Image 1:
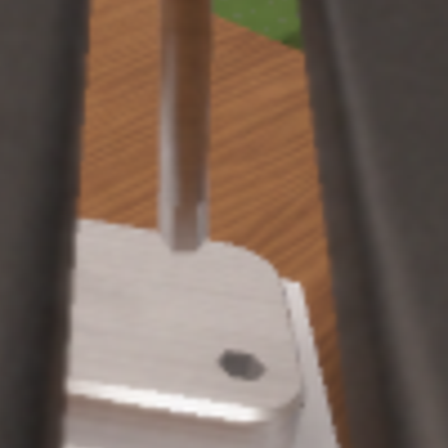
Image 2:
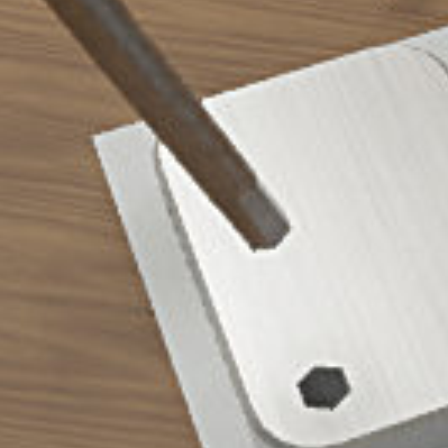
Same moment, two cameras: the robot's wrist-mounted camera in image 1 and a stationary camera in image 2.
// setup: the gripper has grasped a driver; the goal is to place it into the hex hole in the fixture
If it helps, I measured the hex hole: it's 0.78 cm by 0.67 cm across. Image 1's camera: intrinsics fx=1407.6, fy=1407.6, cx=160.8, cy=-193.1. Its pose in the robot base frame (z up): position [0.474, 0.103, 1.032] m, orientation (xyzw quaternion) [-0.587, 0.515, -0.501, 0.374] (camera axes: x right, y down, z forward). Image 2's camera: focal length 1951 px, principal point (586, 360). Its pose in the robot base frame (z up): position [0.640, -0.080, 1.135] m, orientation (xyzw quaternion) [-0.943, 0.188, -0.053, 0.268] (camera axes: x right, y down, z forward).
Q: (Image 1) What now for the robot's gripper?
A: Tilt the driver's tail end 8 degrees to the right and 20 degrees further from the camera, pivoting on its tip. Shift the driver 12.5 mm to the right and 3.2 mm further from the camera. Then push it straight in.
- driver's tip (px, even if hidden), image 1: (183, 238)
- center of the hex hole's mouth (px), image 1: (241, 365)
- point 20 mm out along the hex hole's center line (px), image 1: (270, 246)
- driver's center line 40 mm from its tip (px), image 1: (186, 24)
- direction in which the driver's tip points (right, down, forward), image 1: [0.00, 0.86, 0.52]
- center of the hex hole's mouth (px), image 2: (324, 387)
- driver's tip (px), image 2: (271, 234)
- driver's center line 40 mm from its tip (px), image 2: (102, 25)
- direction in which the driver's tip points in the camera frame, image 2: [0.36, 0.55, 0.75]
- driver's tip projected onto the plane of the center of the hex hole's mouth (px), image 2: (290, 315)
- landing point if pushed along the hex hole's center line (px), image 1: (156, 354)
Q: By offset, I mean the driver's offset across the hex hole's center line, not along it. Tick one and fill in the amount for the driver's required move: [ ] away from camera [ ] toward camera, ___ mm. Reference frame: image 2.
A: Toward camera, 12.7 mm
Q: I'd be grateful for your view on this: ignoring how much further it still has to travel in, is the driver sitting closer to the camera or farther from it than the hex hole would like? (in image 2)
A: farther
